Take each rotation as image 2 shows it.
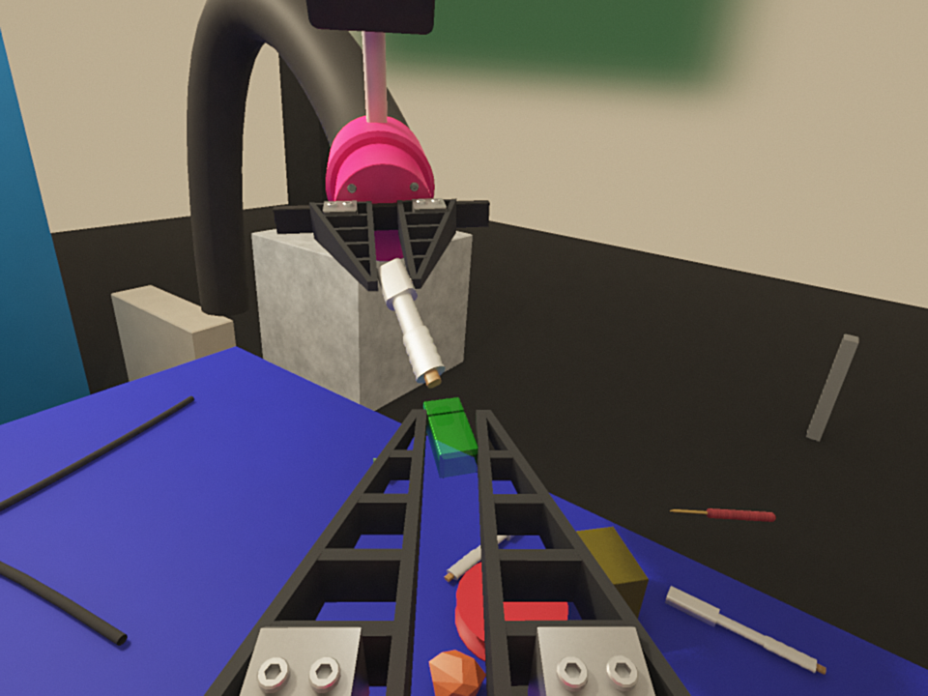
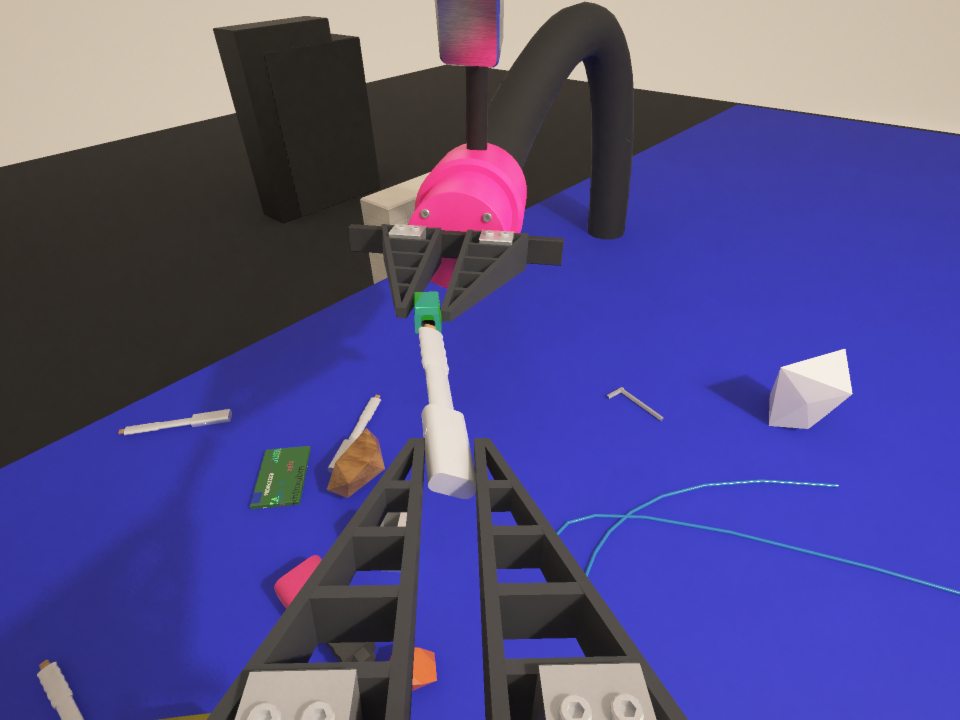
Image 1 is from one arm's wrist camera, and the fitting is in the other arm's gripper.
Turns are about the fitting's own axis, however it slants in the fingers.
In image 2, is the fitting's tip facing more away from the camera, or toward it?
Away

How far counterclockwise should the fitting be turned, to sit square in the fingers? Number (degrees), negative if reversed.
24
